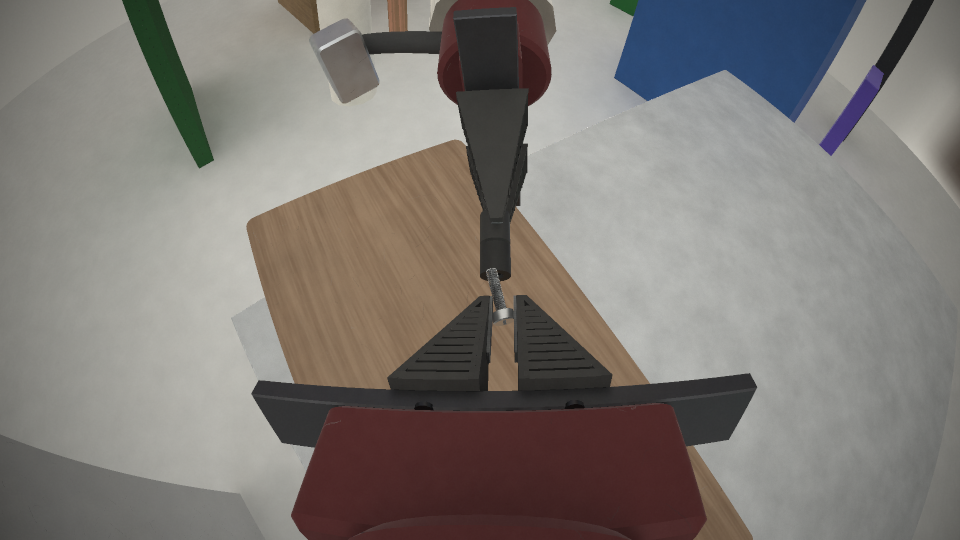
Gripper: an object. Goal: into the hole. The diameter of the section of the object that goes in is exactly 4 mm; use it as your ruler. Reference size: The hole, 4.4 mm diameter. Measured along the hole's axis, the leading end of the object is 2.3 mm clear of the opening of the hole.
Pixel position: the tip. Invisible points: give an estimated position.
(491, 270)

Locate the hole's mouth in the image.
(495, 276)

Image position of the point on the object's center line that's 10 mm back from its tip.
(497, 296)

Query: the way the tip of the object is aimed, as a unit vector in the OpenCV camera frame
[-0.22, -0.89, 0.41]

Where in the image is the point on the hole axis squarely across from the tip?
(495, 281)

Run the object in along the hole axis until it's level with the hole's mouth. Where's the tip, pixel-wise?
(491, 264)

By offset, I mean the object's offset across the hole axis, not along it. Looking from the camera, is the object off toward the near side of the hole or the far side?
Near side

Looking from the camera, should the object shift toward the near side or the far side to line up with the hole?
Far side

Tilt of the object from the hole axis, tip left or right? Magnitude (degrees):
13 deg left

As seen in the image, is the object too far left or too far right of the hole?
Too far left

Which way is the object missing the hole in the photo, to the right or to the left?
It's missing it to the left.
